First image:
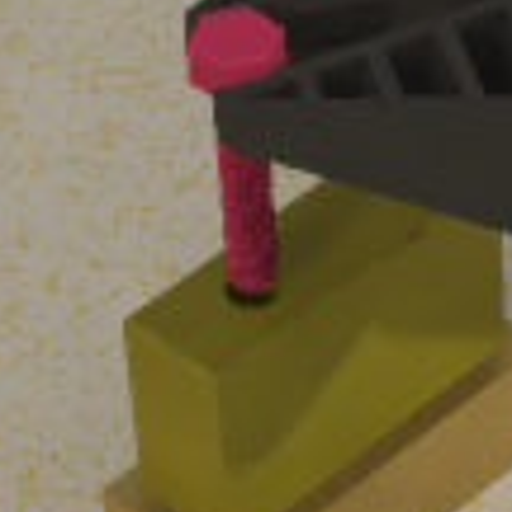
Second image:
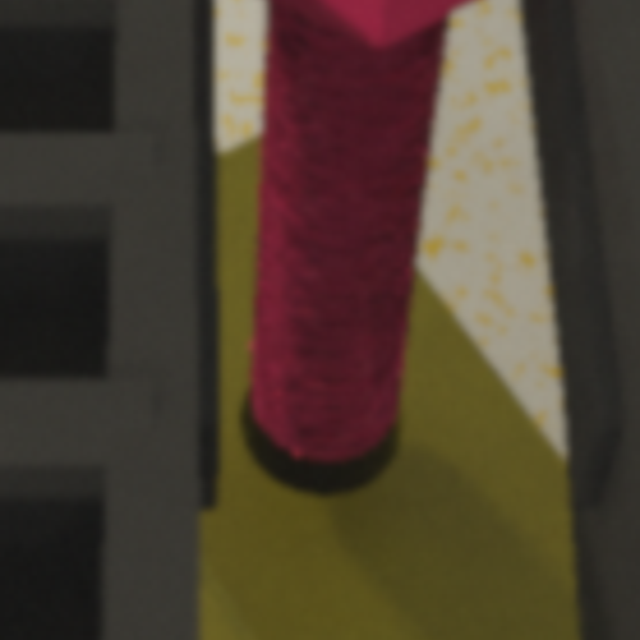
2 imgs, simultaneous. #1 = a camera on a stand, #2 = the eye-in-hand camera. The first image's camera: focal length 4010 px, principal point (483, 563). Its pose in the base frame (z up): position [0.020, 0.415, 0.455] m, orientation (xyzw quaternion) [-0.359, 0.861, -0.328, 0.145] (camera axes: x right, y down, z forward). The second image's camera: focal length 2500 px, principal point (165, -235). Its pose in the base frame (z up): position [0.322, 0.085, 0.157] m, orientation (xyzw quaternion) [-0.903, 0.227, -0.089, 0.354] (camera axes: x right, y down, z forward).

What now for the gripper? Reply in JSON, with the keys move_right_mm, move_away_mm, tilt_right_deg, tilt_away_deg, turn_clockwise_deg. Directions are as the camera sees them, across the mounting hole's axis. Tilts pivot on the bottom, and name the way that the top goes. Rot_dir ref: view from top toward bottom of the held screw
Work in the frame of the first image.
{"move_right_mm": -0.2, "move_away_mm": 0.0, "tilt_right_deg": 0, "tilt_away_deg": 0, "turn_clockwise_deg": 0}
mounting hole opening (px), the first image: (253, 288)
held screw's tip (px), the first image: (252, 273)
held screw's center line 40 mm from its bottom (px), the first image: (237, 72)
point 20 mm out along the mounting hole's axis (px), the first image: (245, 191)
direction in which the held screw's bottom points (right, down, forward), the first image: [0.01, 0.67, 0.74]
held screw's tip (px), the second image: (324, 393)
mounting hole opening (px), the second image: (321, 420)
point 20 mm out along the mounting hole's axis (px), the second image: (340, 214)
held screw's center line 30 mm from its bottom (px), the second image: (354, 52)
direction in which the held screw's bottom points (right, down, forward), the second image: [0.00, 0.68, 0.73]
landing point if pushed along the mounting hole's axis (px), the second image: (321, 423)
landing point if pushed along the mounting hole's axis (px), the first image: (254, 288)
